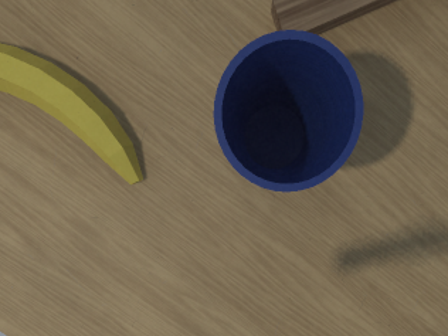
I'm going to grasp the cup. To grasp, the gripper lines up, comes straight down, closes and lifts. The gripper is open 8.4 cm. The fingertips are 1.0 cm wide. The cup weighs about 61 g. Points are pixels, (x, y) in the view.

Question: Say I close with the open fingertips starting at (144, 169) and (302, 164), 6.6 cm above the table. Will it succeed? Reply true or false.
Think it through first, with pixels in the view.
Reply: Way in: a finger hits the cup at (324, 174).
Answer: false
